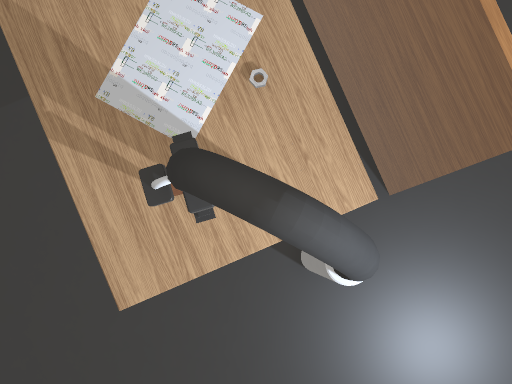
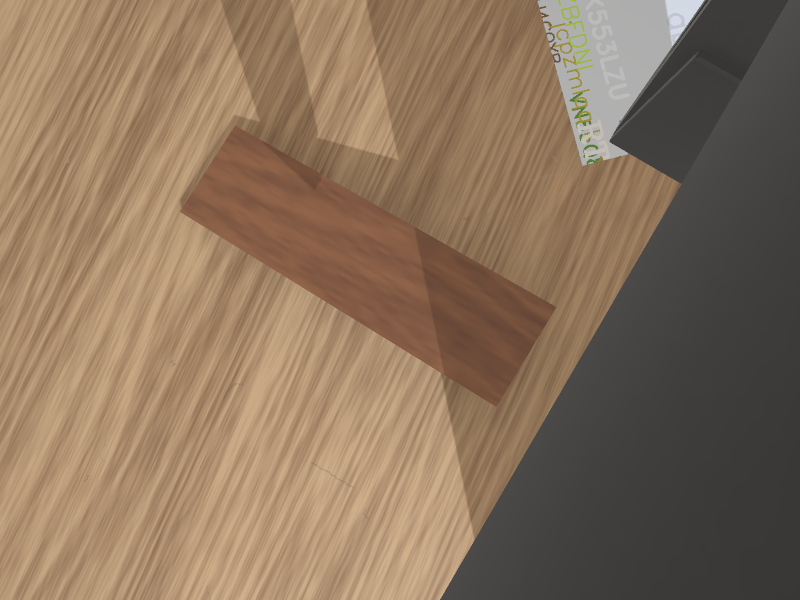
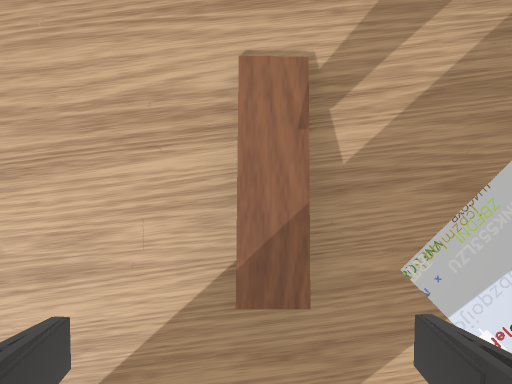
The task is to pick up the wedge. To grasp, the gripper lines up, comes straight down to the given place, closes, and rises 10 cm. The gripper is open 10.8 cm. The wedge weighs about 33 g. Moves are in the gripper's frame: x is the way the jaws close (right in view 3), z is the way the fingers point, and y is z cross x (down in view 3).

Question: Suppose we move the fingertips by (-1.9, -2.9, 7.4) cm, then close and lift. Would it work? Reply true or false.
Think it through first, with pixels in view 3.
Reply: Open fingertips: (87, 220) and (319, 219)
Their height above the table: 1.1 cm
Way in: clear.
The fingers overlap it by 0.9 cm from their tips.
Width at the pads: 3.2 cm
Once gripped, the pads press on it head-on.
Weight: about 33 g
Center of mass: (272, 210), 0.5 cm horizontally from the middle of where it's gripped
The pads can hold that.
Answer: true
